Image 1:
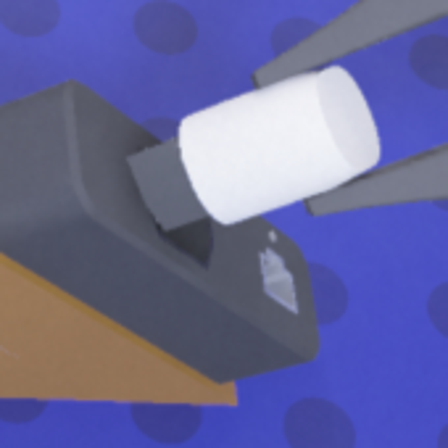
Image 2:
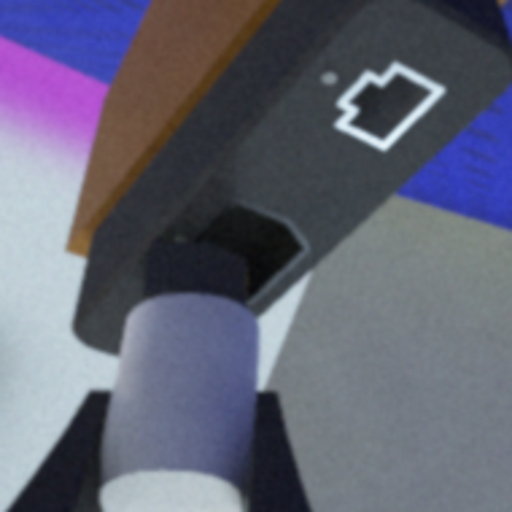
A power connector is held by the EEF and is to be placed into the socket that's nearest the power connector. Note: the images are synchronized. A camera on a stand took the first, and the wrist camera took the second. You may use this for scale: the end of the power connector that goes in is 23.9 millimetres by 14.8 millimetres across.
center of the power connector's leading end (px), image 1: [165, 185]
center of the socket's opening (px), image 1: [178, 212]
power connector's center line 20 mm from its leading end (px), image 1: [267, 147]
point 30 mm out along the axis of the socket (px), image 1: [335, 162]
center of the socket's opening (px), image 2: [237, 260]
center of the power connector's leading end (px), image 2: [202, 287]
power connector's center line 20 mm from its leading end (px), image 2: [187, 403]
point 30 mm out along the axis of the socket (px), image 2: [227, 442]
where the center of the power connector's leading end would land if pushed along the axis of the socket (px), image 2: [202, 279]
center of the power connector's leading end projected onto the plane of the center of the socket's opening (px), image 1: [157, 187]
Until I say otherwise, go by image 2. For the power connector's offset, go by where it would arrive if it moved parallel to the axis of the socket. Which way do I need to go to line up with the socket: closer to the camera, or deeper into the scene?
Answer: Closer to the camera.
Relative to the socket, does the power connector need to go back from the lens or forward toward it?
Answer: Forward toward the lens, 5.3 mm.
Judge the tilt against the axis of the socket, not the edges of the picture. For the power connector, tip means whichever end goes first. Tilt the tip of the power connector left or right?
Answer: Left
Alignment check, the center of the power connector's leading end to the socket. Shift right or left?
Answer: right
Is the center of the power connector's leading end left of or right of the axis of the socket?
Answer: left
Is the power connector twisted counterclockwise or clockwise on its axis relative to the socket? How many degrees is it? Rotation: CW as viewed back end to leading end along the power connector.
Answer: 32° counterclockwise
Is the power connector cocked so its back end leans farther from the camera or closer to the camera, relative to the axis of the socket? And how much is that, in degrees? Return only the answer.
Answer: 1° farther
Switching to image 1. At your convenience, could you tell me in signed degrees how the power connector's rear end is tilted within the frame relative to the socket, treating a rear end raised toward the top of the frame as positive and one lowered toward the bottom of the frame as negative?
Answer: +2°
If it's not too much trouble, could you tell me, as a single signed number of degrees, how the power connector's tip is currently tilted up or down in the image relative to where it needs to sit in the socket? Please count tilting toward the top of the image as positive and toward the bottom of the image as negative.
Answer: -2°
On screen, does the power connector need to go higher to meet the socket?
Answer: No
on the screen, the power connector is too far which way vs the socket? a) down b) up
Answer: b
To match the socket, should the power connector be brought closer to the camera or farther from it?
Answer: Farther
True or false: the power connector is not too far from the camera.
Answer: True
